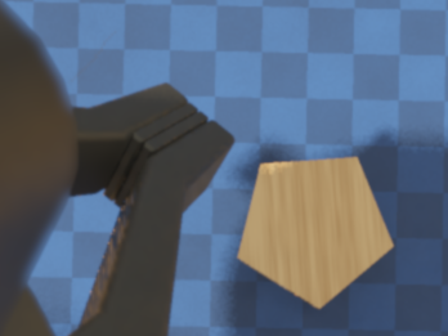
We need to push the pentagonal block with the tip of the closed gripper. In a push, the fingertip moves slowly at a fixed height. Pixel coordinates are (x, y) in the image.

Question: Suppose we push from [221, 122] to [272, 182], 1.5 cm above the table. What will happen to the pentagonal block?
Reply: It slides along with almost no turn.
